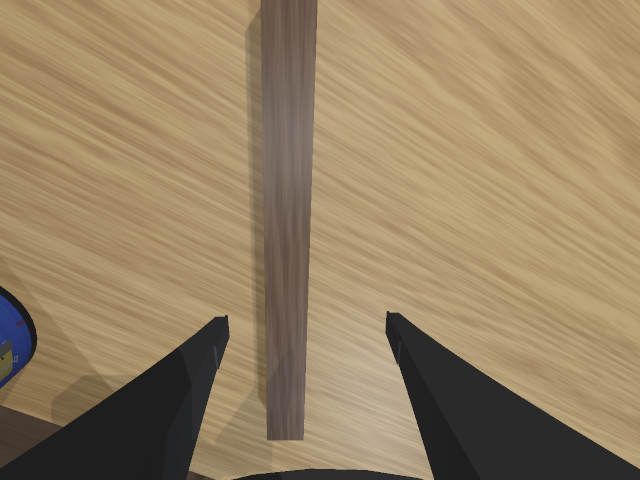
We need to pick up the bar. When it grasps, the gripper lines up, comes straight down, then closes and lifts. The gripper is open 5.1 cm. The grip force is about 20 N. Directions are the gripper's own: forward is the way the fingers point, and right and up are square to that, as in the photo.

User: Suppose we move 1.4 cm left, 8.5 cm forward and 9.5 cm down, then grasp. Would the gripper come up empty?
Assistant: No.

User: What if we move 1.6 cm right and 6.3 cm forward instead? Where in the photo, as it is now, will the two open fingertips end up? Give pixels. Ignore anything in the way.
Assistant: (288, 251) and (390, 250)

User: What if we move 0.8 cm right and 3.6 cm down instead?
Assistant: (261, 411) and (402, 406)

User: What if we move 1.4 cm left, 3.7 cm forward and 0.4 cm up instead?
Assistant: (212, 267) and (334, 265)

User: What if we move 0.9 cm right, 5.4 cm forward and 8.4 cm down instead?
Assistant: (278, 400) and (371, 397)
